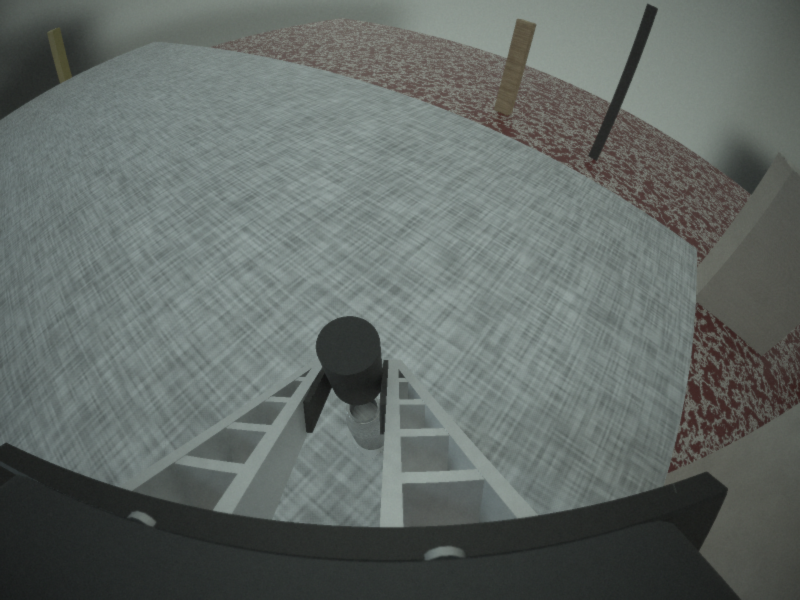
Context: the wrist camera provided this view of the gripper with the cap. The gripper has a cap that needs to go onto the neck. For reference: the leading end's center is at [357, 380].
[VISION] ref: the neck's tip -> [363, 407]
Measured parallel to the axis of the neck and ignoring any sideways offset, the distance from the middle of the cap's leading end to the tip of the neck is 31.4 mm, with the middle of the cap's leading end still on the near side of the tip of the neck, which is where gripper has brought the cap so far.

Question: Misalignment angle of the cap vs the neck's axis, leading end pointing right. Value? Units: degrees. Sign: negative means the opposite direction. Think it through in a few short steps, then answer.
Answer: Leading end at [357, 380]
20 mm back along its center line: [350, 355]
If it were straight, that would be at [350, 356]
The difference has a component of 0.2 px right
At about 3.62 px/mm, that's 0.2 / 3.62 = 0.1 mm
Its back end leans asin(0.1 / 20) = 0° that way
Answer: 0
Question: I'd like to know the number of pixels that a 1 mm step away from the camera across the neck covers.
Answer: 2.4
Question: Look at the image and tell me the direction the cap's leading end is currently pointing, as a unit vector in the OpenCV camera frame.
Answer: [-0.01, 0.54, 0.84]
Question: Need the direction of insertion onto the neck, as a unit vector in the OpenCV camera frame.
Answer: [-0.01, 0.54, 0.84]
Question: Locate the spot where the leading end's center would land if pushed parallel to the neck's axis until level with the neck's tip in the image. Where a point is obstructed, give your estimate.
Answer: [365, 407]
